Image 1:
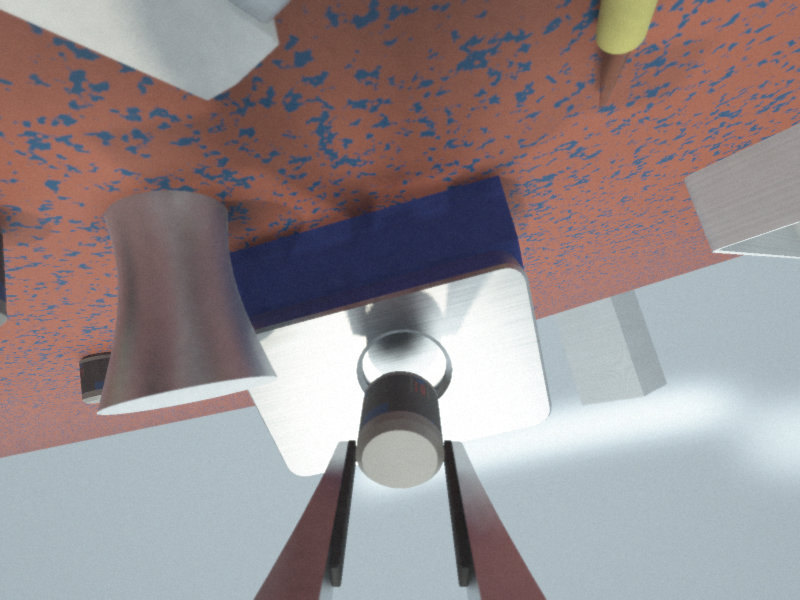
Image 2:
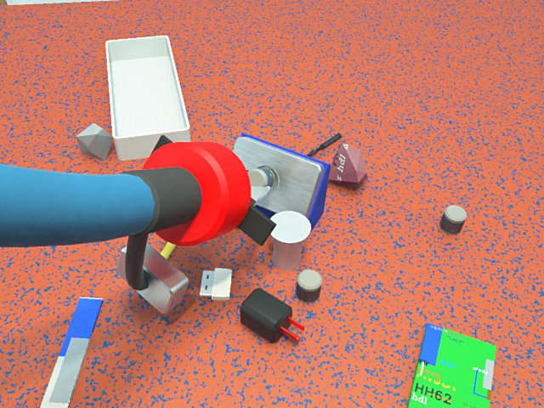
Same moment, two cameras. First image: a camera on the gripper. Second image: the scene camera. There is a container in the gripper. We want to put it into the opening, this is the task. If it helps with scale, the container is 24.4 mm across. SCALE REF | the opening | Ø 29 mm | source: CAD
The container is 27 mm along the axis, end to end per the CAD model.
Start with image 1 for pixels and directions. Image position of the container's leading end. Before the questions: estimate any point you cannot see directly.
x=400, y=399
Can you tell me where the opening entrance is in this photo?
x=404, y=372
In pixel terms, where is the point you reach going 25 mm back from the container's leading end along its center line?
x=399, y=455
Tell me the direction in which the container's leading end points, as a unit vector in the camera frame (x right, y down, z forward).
[0.01, -0.40, 0.91]
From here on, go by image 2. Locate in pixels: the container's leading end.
x=264, y=179
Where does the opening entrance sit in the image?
x=265, y=180
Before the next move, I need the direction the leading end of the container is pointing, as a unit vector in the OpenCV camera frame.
[0.36, -0.13, 0.92]
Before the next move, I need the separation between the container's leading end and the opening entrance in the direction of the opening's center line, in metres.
0.0094 m
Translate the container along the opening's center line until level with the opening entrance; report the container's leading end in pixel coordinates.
x=267, y=178
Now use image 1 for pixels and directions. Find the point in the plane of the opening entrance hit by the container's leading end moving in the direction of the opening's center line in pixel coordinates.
x=400, y=382
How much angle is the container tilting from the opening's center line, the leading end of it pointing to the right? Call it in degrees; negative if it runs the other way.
+1
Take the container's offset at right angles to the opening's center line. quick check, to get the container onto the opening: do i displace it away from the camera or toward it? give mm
toward the camera, 4.1 mm
